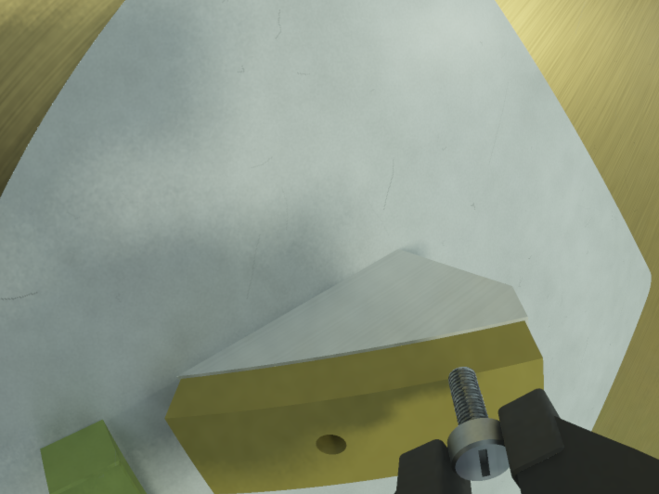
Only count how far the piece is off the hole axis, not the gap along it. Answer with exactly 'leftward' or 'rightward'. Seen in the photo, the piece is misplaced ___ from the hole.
rightward
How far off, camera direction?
23 mm too close to the camera.
